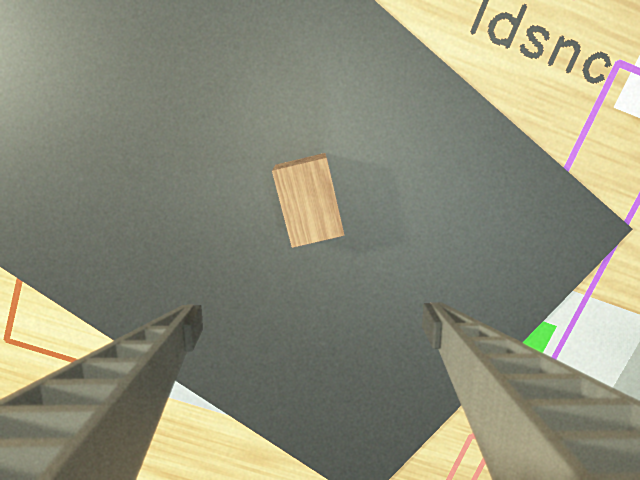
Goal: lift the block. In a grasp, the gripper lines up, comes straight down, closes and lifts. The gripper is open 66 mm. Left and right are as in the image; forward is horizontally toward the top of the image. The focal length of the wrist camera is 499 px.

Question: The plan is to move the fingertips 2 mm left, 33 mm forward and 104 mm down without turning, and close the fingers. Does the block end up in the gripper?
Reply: Yes

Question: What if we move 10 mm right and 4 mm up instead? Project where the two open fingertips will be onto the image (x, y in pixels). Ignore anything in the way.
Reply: [235, 321] and [459, 319]

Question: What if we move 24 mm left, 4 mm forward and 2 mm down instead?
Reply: [122, 300] and [341, 298]

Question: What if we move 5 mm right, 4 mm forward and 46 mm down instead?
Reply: [240, 259] and [411, 257]
